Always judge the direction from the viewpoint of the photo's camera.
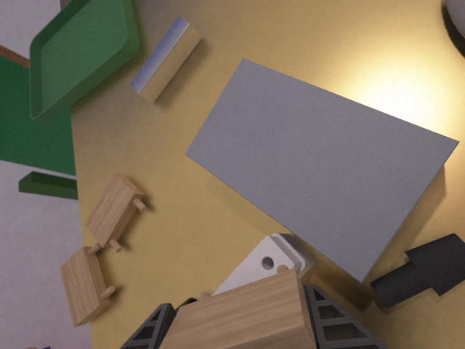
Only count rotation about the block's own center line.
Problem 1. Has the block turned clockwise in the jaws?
No
